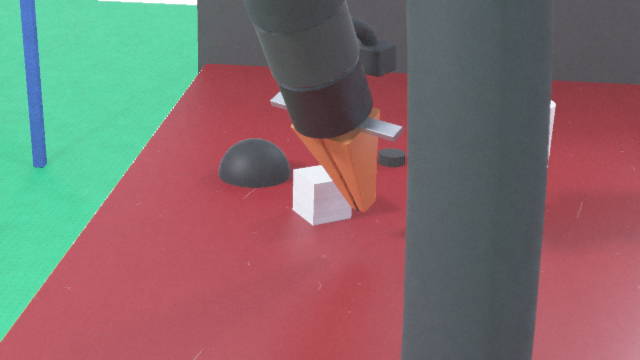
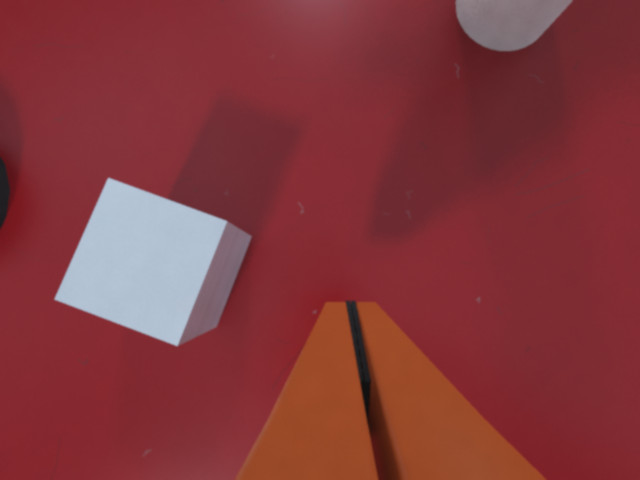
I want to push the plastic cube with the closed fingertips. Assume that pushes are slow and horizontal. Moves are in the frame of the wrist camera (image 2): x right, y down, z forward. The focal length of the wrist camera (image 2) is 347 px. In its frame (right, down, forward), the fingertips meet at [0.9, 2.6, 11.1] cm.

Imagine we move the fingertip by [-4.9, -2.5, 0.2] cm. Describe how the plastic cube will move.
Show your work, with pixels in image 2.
The push goes from [349, 322] to [198, 245].
In image 2, it goes mostly left.
The center of mass is at [169, 262]. Projected to the push's height, it's at [151, 260].
The push's line passes above the center of mass.
Pushing left, above the center of mass, turns it counterclockwise.
Answer: It slides, and turns counterclockwise by about 15° (seen from above).
